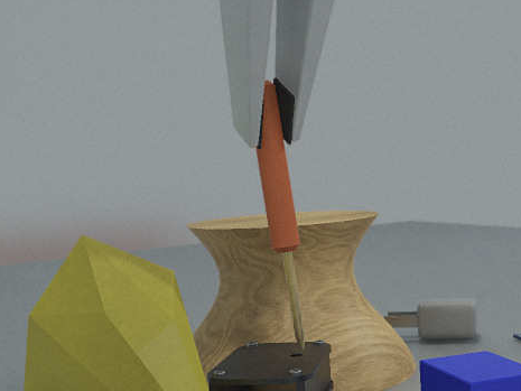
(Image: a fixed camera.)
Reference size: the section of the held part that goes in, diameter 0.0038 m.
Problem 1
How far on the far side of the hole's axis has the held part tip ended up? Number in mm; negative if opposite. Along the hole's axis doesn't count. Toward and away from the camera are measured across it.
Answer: -7.1
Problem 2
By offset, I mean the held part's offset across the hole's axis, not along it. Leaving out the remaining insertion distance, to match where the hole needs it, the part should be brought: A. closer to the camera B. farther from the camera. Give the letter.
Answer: B
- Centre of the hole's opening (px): (295, 355)
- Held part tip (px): (302, 351)
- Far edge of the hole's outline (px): (295, 353)
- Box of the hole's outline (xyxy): [289, 353, 301, 356]
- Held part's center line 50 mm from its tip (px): (281, 218)
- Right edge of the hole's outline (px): (301, 354)
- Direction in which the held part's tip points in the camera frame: [0.16, 0.99, 0.06]
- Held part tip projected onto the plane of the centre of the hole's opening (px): (303, 358)
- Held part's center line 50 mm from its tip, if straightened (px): (293, 216)
